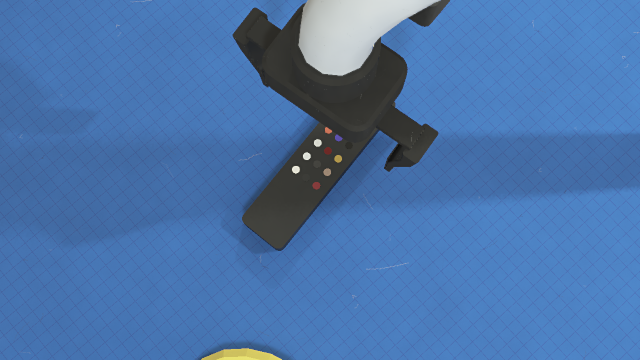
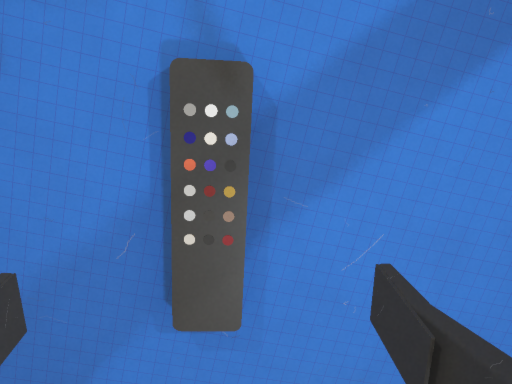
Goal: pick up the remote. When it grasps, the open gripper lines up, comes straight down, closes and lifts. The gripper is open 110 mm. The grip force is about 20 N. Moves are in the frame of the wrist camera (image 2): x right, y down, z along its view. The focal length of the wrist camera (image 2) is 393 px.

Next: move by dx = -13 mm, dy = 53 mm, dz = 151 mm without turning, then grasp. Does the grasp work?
Yes

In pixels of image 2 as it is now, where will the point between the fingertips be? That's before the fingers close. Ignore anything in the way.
(213, 314)
